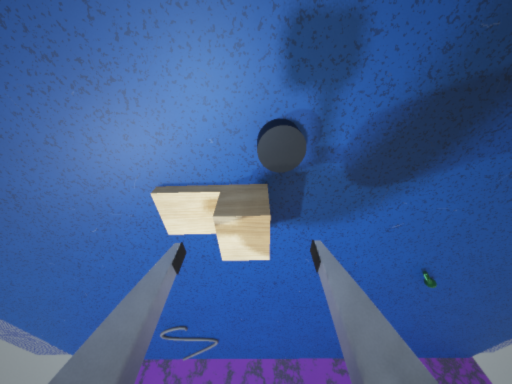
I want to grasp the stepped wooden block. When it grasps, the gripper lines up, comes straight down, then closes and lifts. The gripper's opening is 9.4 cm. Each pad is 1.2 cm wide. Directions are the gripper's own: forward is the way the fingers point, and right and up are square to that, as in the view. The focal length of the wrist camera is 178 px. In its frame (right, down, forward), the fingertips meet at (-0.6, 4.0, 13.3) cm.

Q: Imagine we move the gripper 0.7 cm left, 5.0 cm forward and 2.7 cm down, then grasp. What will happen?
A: It's held firmly, and lifts cleanly.

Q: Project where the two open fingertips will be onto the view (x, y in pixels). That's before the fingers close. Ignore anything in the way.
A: (200, 225) and (288, 223)

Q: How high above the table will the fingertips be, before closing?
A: 2.0 cm

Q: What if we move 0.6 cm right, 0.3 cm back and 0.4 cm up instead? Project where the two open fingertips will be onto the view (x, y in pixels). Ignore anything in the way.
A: (190, 246) and (320, 244)

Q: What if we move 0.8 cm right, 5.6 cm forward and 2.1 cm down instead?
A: (214, 217) and (302, 215)
